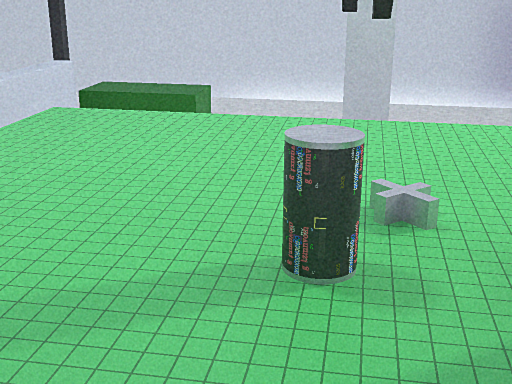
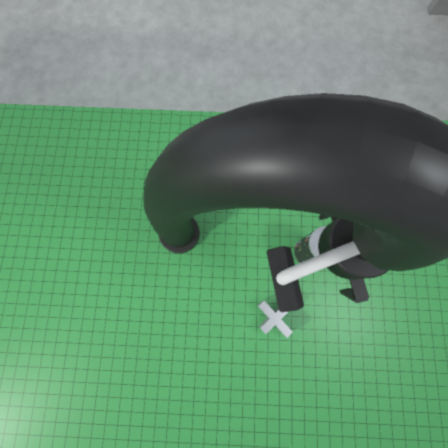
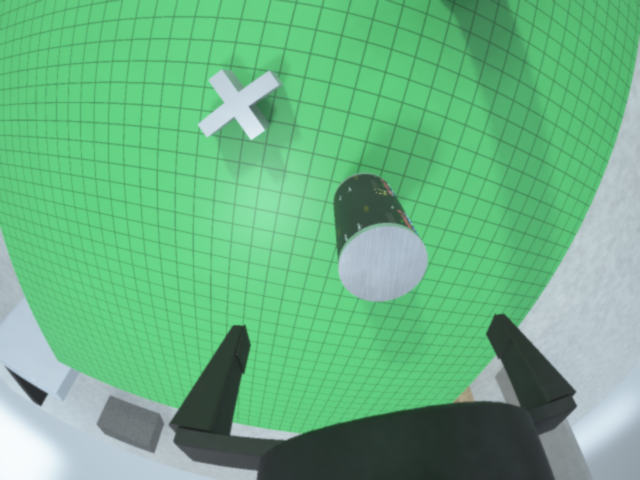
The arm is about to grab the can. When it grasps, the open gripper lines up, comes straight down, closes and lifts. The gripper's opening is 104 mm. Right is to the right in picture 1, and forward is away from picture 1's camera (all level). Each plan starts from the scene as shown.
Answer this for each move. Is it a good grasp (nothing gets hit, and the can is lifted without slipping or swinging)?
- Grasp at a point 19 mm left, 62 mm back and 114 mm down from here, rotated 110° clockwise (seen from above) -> No.
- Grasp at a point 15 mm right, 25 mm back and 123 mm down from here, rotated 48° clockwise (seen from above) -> No.
